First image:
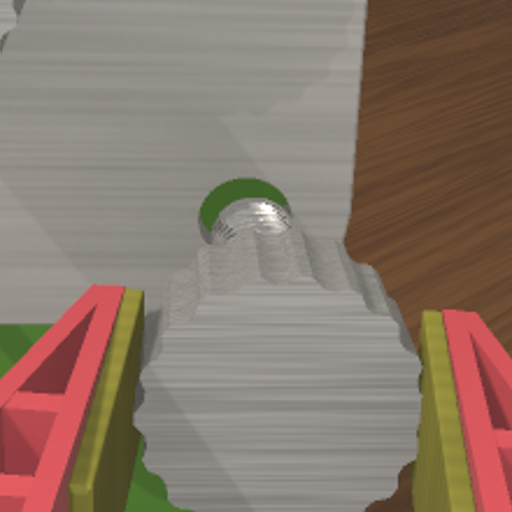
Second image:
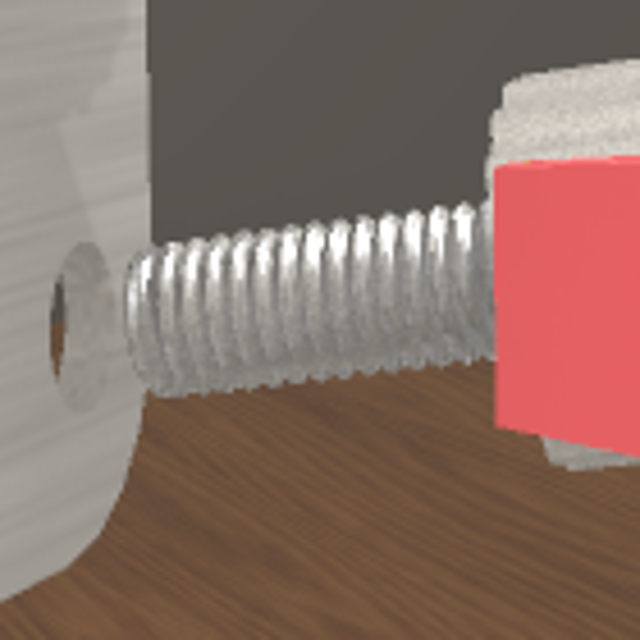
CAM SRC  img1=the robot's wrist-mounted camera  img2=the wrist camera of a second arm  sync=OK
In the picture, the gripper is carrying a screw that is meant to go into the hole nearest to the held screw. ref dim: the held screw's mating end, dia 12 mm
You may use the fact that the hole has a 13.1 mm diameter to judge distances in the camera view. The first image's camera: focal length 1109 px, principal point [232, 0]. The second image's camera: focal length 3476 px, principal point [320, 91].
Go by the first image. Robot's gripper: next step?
Tilt the screw's back end 8° away from the camera, pivoting on its tip. Move the screw 0.9 mm left. Then push it straight in.
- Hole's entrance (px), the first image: [245, 219]
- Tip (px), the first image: [253, 236]
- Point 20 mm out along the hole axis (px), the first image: [253, 304]
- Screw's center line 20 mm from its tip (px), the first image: [264, 305]
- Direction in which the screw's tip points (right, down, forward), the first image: [-0.05, -0.19, 0.98]
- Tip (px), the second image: [152, 322]
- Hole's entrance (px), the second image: [83, 327]
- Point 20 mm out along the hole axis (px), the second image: [335, 335]
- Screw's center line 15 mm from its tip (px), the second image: [338, 298]
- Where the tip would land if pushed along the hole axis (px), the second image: [87, 320]
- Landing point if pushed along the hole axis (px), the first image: [251, 217]
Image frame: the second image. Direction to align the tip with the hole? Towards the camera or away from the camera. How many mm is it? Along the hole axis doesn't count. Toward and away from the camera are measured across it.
0.8 mm towards
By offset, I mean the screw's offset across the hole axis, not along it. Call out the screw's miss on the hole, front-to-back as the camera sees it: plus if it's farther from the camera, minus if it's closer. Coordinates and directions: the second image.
+0.8 mm
